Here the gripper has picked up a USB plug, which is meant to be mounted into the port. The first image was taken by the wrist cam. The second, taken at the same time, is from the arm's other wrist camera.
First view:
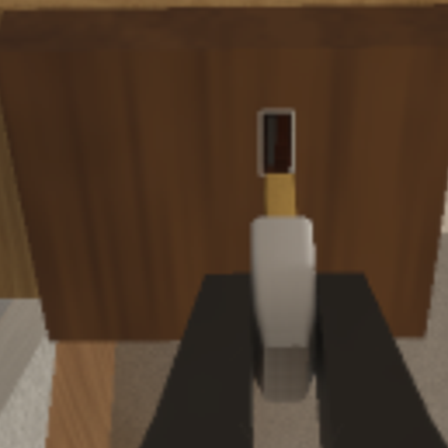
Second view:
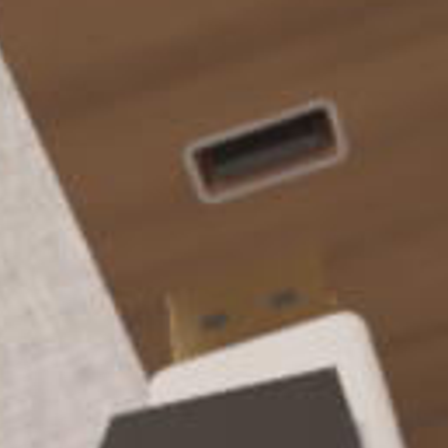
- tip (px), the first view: (279, 204)
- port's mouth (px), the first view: (276, 143)
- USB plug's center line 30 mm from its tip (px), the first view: (284, 347)
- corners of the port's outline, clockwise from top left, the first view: (261, 112), (291, 112), (290, 173), (262, 173)
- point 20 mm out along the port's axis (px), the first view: (279, 219)
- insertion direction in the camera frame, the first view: [0.00, -0.70, 0.71]
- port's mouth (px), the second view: (266, 152)
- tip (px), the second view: (250, 293)
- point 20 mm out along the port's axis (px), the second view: (294, 272)
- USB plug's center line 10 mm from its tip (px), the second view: (264, 368)
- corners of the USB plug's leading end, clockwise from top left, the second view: (166, 293), (317, 244), (333, 292), (185, 340)
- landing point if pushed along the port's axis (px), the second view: (226, 165)
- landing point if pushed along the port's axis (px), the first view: (276, 125)
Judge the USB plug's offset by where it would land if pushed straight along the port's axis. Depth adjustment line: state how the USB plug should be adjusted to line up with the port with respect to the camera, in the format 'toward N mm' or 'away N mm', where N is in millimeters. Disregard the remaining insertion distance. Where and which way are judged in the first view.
away 3.6 mm
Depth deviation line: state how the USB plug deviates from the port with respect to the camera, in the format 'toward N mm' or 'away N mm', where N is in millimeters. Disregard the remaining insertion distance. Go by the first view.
toward 3.6 mm
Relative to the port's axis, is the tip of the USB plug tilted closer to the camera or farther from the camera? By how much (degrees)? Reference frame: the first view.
0°
